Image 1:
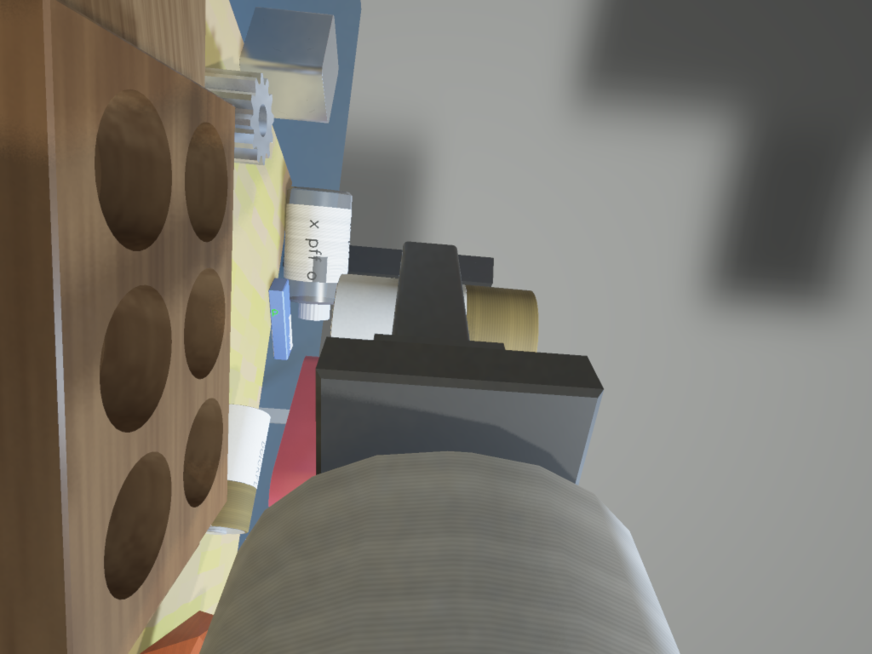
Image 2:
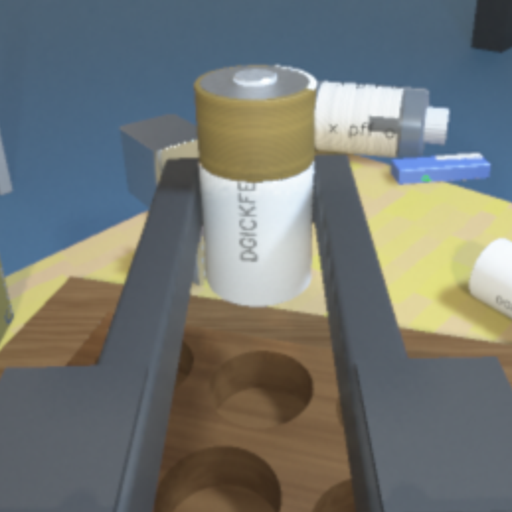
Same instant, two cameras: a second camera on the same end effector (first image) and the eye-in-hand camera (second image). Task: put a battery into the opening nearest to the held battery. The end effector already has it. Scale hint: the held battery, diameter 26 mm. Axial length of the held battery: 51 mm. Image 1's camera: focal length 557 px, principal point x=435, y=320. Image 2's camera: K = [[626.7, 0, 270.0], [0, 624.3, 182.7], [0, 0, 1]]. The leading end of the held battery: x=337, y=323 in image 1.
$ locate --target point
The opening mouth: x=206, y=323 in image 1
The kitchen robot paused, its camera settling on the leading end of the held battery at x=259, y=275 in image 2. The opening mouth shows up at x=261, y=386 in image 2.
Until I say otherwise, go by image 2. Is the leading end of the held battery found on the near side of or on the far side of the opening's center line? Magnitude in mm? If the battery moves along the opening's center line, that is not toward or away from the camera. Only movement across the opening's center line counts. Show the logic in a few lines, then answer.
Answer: Image 2: tip at x=259, y=275, opening at x=261, y=386
Image 1: tip at x=337, y=323, opening at x=206, y=323
Let g be the gap along the axis, d the offset away from image 2's camera, and s the offset to the right in image 2
s ≈ 0.3 mm
In image 2 it looks 26.4 mm out along the axis: 0.71 g + 0.7 d = 26.4
In image 1 it looks 31.2 mm out along the axis: 0.94 g + 0.29 d + 0.16 s = 31.2
Solving: g = 31.3 mm, d = 6.0 mm
Final answer: 6.0 mm to the far side

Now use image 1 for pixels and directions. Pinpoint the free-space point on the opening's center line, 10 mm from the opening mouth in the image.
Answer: x=247, y=326

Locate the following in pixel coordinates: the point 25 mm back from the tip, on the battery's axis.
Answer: x=433, y=331

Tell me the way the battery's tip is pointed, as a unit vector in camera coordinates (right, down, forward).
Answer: [-0.99, -0.09, -0.05]

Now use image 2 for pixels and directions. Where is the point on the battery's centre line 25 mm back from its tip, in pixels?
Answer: x=257, y=185

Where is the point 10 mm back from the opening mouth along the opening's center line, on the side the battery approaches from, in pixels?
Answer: x=260, y=357

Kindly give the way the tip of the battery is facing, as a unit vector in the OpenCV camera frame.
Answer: [0.01, 0.90, 0.45]

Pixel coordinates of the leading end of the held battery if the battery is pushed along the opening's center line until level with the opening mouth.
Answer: x=261, y=370

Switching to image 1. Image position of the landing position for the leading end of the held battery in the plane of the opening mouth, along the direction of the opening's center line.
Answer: x=214, y=313

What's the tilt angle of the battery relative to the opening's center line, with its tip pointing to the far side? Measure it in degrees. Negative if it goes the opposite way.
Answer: 0

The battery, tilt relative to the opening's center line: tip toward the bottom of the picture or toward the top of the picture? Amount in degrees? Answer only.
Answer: 0°
